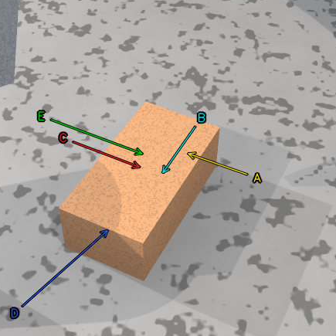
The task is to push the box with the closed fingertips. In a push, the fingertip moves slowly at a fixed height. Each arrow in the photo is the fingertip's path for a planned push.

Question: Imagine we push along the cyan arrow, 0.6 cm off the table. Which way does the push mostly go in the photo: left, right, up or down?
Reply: down

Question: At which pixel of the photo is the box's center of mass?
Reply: (144, 185)

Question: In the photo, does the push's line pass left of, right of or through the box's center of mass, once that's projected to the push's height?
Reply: Through it

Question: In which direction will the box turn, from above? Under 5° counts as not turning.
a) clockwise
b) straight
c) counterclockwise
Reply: b
